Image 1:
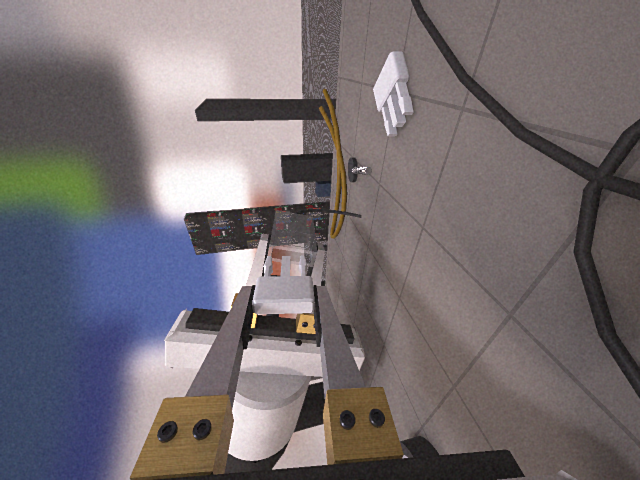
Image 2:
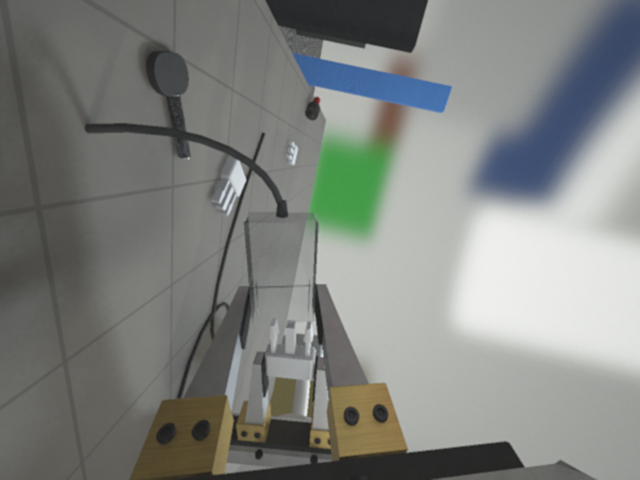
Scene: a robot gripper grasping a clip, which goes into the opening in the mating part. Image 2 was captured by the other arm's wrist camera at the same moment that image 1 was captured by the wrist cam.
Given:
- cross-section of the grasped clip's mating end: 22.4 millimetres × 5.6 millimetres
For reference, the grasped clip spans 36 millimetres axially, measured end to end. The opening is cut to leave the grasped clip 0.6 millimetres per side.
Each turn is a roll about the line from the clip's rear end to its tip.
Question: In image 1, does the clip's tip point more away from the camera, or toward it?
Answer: Away

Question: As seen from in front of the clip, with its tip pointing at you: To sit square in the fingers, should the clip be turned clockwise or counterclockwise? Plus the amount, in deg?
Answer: 1° counterclockwise
